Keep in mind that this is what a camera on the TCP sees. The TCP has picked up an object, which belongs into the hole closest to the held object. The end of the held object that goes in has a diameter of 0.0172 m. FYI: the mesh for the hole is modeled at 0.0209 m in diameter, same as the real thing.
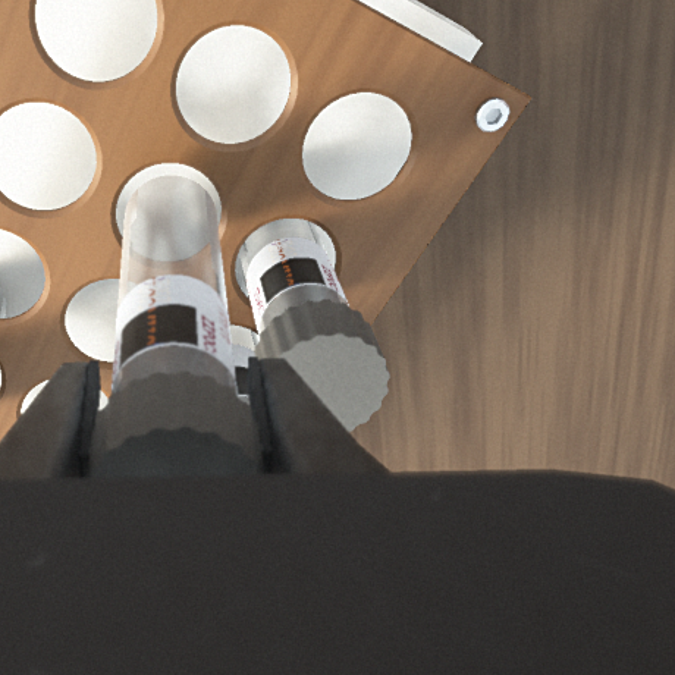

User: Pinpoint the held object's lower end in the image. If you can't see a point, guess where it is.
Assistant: (170,217)
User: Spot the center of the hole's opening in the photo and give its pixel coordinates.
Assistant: (169,216)
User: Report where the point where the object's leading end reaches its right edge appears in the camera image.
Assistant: (212,213)
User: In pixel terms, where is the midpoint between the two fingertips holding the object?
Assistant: (173,371)
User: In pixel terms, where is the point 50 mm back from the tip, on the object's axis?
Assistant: (173,367)
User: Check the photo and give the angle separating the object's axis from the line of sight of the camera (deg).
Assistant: 25 deg
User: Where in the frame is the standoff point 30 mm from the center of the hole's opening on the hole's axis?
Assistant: (178,291)
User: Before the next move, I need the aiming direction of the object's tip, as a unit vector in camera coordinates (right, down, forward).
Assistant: [0.00, -0.63, 0.78]
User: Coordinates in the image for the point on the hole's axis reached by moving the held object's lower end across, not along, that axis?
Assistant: (171,235)
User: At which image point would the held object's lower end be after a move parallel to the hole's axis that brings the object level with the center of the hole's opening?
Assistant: (168,199)
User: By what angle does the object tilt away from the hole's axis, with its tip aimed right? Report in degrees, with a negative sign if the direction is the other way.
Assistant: 3
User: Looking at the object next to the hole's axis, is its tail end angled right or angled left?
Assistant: left
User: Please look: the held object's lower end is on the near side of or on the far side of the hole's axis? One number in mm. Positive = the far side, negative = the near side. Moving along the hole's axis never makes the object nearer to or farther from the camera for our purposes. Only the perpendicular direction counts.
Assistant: -3.5
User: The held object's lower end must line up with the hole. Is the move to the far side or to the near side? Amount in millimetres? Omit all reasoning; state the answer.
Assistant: far side, 3.5 mm
